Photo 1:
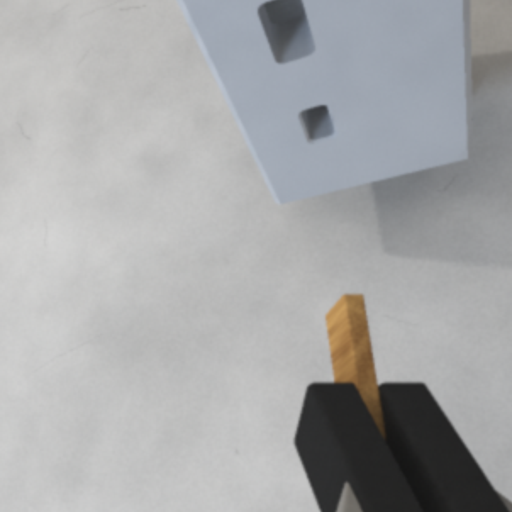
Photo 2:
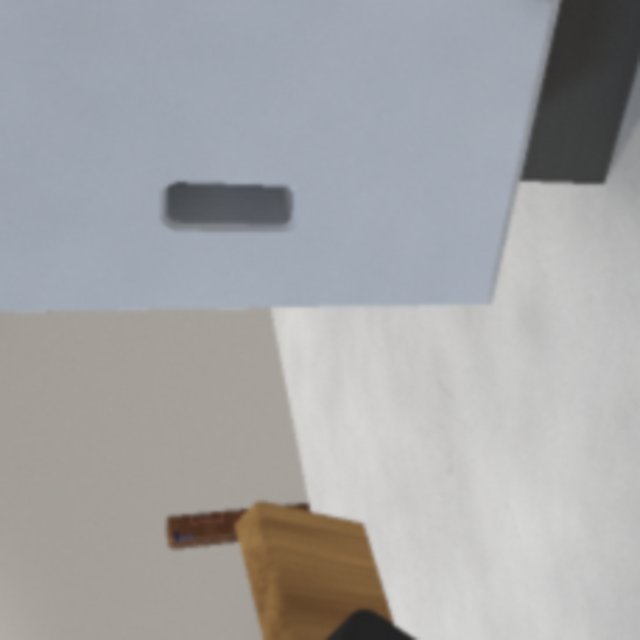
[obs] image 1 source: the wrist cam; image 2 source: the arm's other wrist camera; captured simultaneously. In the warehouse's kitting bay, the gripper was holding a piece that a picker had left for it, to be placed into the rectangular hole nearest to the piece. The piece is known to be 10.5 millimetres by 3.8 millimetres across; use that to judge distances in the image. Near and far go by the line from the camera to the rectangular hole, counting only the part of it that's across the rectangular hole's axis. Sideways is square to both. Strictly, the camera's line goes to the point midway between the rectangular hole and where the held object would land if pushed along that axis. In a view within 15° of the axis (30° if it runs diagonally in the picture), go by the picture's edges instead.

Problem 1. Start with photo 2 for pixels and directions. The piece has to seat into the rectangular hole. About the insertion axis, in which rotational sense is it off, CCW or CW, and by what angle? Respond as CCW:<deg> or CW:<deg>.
CW:28
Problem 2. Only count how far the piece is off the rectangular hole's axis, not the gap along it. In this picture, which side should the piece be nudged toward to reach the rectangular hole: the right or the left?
It should be nudged toward the right.
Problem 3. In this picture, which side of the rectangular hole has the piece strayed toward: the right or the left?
It has strayed toward the left.
